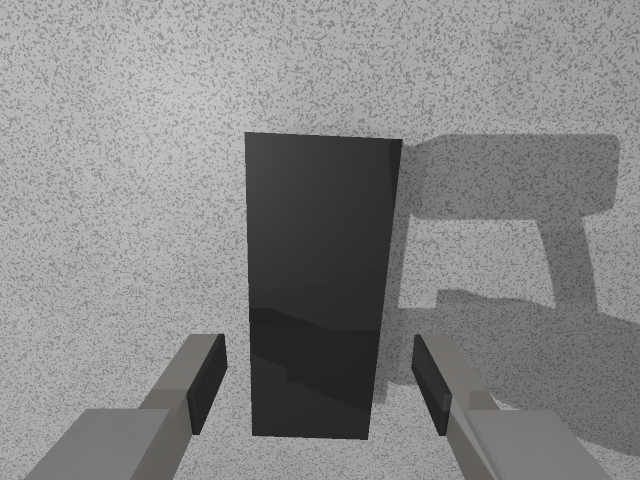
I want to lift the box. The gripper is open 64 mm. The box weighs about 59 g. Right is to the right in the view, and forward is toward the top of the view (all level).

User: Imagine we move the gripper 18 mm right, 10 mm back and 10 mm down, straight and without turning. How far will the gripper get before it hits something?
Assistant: All the way

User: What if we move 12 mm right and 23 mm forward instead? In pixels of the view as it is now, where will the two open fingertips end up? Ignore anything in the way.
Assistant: (257, 289) and (455, 290)

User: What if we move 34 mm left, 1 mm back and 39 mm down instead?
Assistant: (177, 298) and (314, 299)
